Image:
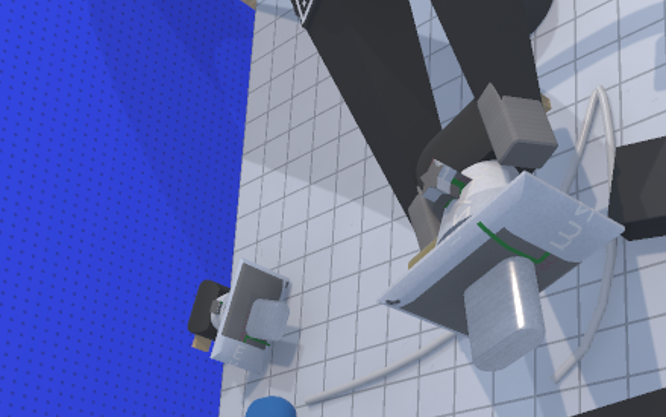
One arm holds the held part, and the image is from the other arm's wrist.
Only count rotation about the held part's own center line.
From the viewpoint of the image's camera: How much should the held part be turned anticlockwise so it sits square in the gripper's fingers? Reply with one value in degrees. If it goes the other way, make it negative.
14.2
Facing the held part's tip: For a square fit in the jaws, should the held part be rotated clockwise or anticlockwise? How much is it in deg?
14.2° anticlockwise
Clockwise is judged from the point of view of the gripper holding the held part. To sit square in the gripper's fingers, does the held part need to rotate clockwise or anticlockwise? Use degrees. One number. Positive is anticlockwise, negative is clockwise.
-14.2
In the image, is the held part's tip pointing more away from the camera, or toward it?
toward
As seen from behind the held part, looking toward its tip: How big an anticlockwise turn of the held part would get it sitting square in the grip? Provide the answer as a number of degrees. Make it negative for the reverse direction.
-14.2
